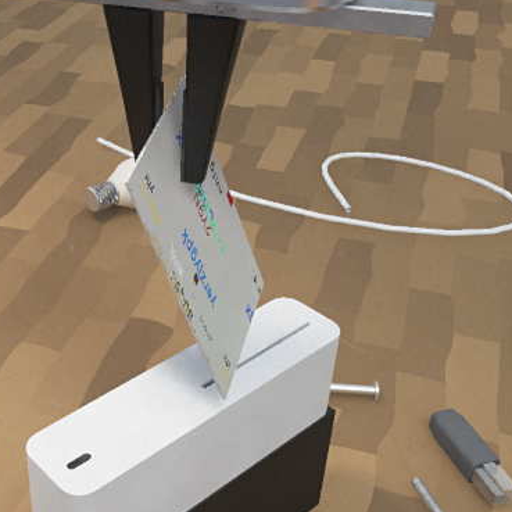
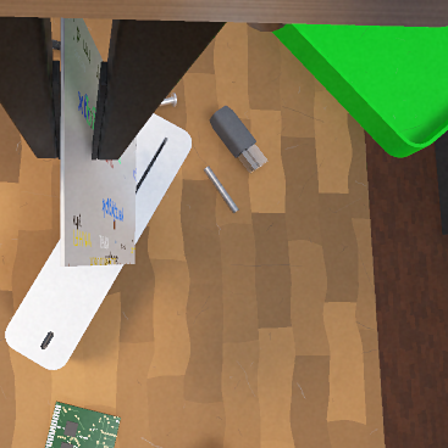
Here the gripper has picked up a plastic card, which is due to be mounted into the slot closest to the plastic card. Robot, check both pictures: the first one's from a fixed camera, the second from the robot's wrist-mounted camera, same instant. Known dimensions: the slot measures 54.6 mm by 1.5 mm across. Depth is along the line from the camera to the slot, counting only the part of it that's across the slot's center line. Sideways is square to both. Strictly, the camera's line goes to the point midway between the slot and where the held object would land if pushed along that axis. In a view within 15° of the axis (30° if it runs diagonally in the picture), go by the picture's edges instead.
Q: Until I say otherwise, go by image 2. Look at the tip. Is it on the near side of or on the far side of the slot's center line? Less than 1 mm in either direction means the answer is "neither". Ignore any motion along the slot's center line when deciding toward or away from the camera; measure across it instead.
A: near side
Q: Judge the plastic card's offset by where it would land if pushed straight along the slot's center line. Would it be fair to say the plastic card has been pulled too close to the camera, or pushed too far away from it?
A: pulled
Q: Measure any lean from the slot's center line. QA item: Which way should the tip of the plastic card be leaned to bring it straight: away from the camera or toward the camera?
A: The tip should be leaned 17° toward the camera.
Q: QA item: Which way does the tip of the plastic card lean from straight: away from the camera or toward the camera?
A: The tip leans 17° away from the camera.
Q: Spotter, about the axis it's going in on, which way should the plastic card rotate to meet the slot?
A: Clockwise
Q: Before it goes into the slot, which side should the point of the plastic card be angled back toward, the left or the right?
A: It should be angled back toward the left.
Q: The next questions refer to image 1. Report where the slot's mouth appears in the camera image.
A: (259, 352)
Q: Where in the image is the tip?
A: (245, 338)
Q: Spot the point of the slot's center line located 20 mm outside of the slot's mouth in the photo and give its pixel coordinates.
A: (263, 307)
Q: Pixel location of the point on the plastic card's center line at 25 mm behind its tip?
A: (222, 283)
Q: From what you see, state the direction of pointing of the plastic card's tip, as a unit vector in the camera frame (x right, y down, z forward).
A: [0.38, 0.75, 0.54]
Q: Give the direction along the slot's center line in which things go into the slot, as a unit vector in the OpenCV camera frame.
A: [0.02, 0.84, 0.55]
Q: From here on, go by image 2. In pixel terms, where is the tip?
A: (134, 198)
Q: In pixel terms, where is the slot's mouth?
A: (137, 187)
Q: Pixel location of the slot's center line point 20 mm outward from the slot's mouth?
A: (146, 168)
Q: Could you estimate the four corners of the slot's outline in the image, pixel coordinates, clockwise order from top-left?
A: (164, 137), (167, 139), (109, 237), (106, 235)
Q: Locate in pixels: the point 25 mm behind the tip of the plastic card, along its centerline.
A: (122, 187)
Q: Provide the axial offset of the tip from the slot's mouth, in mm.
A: 13
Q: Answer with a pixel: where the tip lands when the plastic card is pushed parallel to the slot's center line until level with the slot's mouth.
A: (129, 208)
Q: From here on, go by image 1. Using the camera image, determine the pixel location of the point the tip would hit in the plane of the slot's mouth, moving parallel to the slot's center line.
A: (242, 368)
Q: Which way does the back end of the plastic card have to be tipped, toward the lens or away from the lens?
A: Away from the lens
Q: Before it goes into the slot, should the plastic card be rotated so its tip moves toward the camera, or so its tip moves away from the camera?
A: It should be rotated so its tip moves toward the camera.
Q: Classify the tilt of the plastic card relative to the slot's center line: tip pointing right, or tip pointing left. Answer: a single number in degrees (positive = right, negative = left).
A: 20
